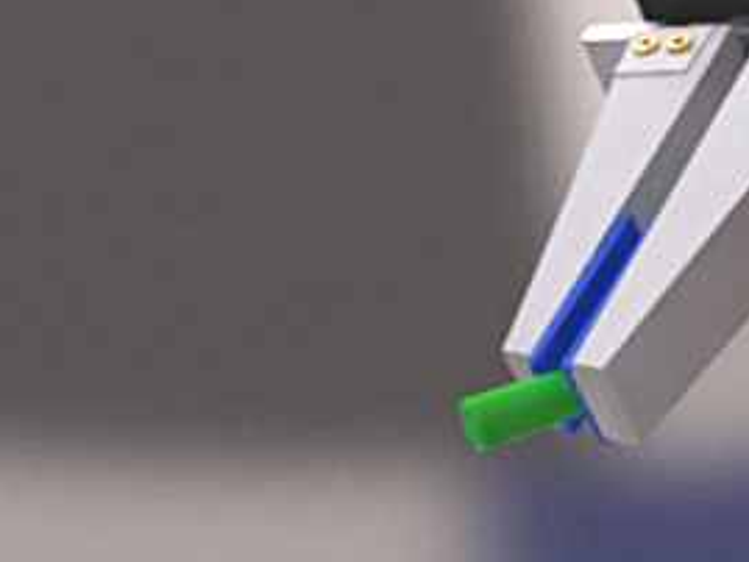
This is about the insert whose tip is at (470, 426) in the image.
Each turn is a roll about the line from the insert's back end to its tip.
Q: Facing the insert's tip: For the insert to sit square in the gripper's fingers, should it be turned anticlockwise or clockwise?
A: clockwise
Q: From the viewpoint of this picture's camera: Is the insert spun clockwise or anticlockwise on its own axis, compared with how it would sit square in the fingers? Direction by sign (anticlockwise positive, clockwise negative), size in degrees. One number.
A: +29
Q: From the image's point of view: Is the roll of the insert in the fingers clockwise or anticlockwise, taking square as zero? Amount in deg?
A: 29 degrees anticlockwise
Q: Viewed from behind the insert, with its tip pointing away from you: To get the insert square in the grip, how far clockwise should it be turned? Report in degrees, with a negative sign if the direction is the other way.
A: -29
